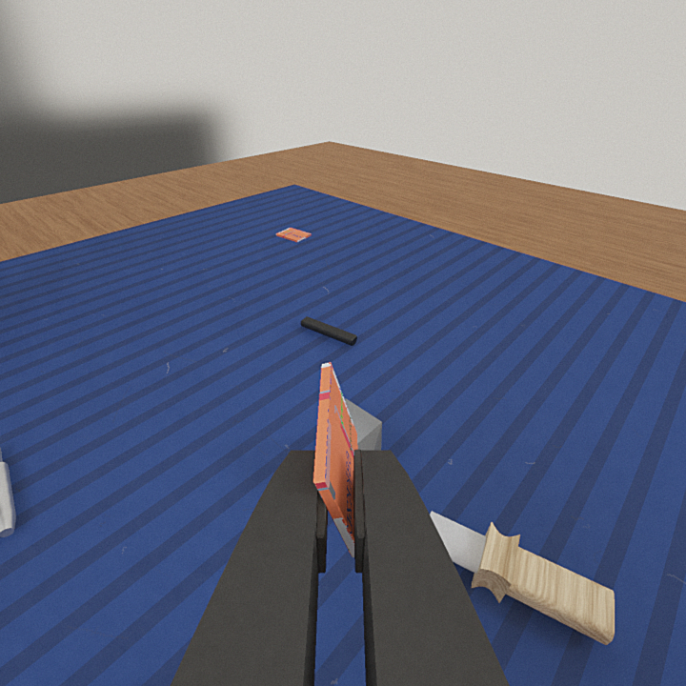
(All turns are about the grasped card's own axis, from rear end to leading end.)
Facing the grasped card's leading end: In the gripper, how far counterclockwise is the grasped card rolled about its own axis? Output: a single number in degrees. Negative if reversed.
-16
